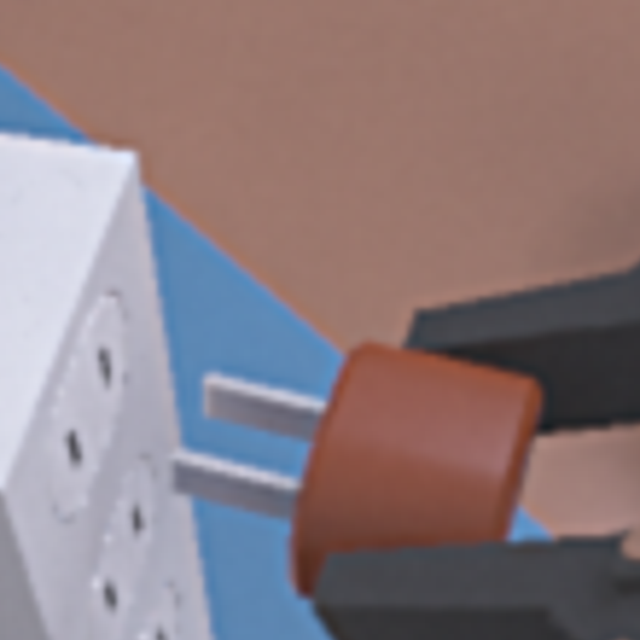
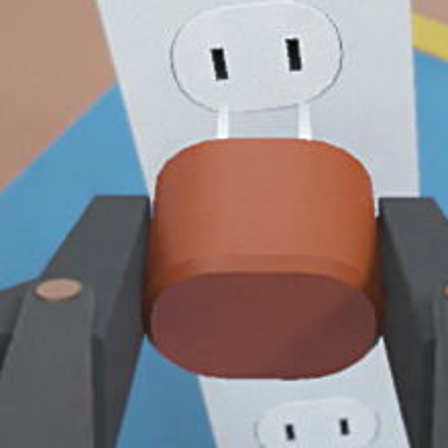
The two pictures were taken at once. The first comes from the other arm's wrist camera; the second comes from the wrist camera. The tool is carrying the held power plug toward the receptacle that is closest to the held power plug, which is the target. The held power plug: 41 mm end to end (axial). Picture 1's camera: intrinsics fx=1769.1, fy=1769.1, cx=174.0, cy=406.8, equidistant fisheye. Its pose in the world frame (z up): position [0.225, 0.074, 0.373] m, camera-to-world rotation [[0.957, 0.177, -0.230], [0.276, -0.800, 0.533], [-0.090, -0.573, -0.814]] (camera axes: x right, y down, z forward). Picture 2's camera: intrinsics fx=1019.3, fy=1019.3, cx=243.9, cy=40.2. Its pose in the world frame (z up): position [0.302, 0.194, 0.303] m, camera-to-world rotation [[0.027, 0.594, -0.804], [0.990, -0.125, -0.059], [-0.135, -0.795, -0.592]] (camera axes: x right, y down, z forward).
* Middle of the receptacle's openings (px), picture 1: (89, 406)
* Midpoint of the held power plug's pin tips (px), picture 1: (187, 431)
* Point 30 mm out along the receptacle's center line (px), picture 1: (329, 451)
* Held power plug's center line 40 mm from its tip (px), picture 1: (508, 511)
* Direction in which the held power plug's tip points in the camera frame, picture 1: [-0.94, -0.23, 0.23]
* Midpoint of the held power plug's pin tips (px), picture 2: (264, 115)
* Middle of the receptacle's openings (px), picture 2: (256, 59)
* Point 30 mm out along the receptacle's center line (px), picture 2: (264, 185)
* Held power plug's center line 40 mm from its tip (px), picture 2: (263, 325)
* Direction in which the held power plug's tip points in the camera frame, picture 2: [0.02, -0.62, 0.78]
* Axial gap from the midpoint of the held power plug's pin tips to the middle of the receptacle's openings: 12.2 mm
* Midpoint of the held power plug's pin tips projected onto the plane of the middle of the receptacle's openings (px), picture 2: (260, 69)
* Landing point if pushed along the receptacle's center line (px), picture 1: (93, 413)
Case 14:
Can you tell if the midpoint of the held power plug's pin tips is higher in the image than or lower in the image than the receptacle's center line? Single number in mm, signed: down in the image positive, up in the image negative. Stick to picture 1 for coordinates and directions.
+0.8
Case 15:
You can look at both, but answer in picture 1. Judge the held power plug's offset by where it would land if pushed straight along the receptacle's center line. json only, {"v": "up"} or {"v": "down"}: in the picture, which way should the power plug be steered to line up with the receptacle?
{"v": "up"}
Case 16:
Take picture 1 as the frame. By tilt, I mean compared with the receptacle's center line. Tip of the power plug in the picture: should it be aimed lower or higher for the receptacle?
lower
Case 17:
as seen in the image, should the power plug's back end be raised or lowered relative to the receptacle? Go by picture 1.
it should be raised.
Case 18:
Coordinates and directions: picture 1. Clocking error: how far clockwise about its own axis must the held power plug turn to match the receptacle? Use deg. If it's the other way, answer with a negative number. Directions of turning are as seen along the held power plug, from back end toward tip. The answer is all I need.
-7
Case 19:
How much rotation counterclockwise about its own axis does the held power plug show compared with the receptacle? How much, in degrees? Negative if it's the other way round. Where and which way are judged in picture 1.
-7
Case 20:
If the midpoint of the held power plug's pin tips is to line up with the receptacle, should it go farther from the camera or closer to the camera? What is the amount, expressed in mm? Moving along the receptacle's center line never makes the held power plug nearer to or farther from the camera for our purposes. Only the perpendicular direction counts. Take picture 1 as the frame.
Closer, 2.0 mm
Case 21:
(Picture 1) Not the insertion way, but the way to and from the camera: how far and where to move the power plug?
2.0 mm closer to the camera
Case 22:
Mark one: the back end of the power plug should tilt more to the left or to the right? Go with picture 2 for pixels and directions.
right
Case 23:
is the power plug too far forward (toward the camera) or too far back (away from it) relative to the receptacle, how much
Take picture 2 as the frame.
too far back, 2.1 mm
